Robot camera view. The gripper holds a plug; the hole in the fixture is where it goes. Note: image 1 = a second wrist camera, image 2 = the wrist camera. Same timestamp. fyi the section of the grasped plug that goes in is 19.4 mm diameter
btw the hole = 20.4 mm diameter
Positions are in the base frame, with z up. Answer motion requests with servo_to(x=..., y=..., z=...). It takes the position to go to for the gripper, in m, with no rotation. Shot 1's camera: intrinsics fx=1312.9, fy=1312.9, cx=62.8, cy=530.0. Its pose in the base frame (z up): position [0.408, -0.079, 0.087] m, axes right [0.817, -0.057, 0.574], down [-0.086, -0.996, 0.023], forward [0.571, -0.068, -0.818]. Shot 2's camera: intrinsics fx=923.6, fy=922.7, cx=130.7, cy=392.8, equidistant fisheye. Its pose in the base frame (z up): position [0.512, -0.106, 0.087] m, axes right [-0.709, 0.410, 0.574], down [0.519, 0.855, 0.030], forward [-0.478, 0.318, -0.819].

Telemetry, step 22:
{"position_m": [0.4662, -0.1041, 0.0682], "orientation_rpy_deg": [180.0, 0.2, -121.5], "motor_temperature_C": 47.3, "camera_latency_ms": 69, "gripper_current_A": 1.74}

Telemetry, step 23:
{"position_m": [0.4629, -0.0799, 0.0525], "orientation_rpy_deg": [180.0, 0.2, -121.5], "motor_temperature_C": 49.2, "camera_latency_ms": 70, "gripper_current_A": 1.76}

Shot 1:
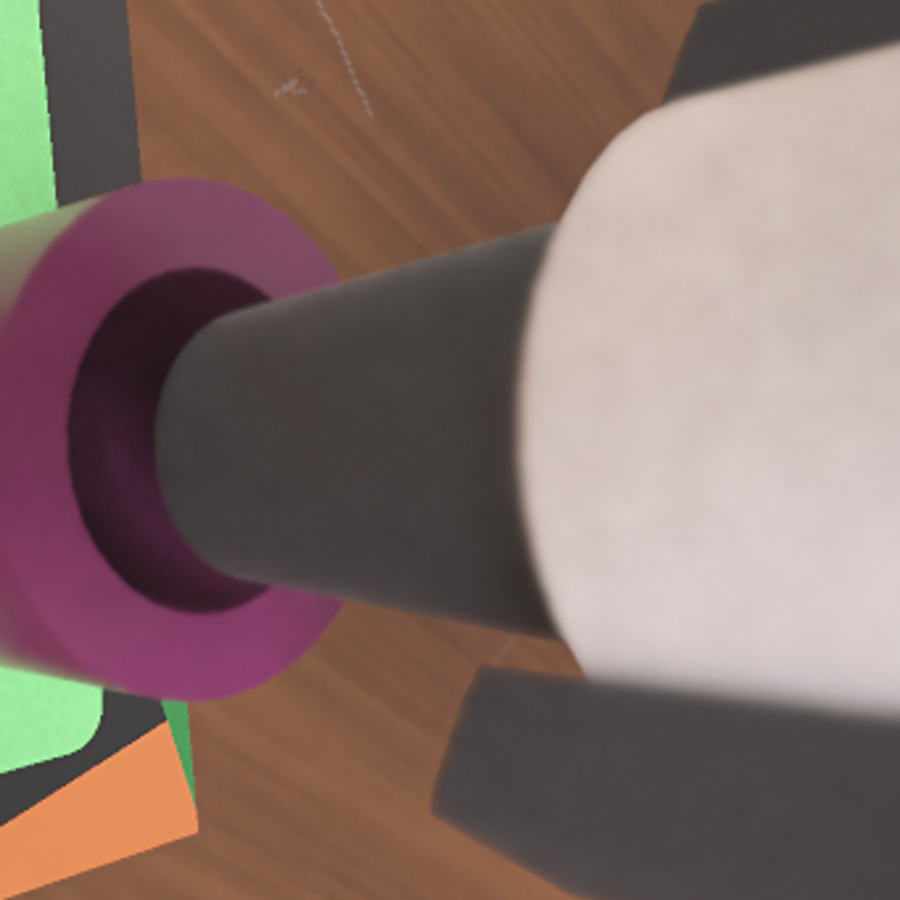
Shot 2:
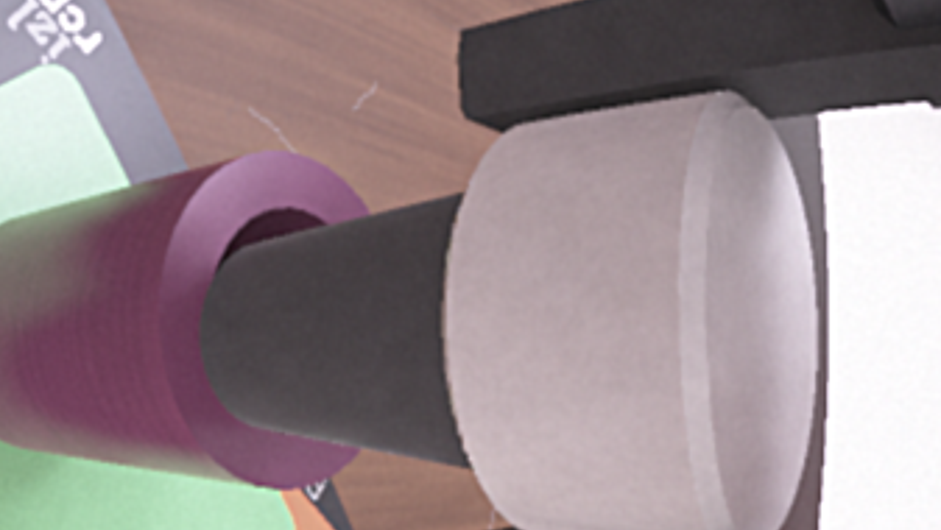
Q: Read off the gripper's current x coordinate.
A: 0.4629 m

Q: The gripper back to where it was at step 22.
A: servo_to(x=0.4662, y=-0.1041, z=0.0682)

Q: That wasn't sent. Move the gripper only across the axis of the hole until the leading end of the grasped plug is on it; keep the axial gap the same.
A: servo_to(x=0.4592, y=-0.0795, z=0.0525)

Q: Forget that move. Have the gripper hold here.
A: servo_to(x=0.4629, y=-0.0799, z=0.0525)
